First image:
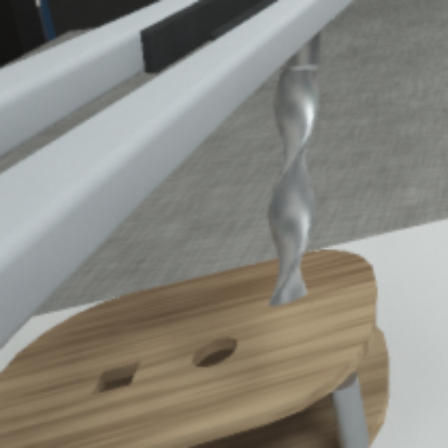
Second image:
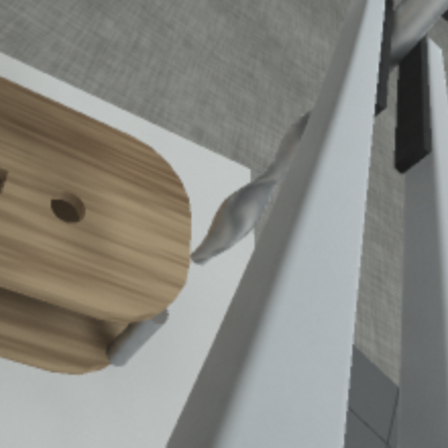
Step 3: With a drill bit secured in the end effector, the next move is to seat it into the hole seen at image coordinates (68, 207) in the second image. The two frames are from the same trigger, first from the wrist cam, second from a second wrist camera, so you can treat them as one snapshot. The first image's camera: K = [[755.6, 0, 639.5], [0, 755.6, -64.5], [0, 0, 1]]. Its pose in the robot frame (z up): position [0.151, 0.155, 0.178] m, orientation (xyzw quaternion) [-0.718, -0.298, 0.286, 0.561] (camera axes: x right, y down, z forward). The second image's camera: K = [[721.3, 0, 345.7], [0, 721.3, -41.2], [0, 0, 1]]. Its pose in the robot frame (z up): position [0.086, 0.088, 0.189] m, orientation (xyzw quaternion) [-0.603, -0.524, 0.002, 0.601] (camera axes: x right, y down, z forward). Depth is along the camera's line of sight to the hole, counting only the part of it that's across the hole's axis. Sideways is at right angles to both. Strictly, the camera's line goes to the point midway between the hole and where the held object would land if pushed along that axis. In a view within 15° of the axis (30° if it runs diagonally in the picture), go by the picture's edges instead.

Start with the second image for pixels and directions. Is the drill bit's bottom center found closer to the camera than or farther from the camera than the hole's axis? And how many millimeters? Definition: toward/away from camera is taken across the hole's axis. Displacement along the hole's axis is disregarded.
9.3 mm closer
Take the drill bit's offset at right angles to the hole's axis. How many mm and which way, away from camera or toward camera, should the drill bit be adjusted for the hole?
9.3 mm away from the camera.
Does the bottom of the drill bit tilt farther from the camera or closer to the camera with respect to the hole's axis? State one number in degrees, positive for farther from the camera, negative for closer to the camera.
-19
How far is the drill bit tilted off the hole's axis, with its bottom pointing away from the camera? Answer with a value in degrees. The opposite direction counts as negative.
-19
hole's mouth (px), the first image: (215, 352)
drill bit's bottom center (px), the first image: (287, 298)
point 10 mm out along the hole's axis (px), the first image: (204, 305)
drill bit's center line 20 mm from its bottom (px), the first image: (293, 174)
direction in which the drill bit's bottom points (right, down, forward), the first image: [0.01, 0.99, -0.12]
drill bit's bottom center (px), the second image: (200, 257)
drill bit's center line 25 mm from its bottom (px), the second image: (293, 152)
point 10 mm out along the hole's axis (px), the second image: (94, 174)
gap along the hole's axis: 19.7 mm
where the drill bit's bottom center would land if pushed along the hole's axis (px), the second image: (139, 322)
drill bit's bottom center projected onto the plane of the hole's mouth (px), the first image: (307, 399)
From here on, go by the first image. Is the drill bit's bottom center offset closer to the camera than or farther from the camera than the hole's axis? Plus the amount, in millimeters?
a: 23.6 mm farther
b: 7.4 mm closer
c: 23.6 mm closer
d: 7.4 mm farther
c
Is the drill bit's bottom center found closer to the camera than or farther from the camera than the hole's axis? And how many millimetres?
23.6 mm closer
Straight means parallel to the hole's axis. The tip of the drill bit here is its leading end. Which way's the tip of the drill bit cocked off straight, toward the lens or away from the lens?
Toward
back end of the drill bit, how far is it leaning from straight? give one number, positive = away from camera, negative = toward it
+14°
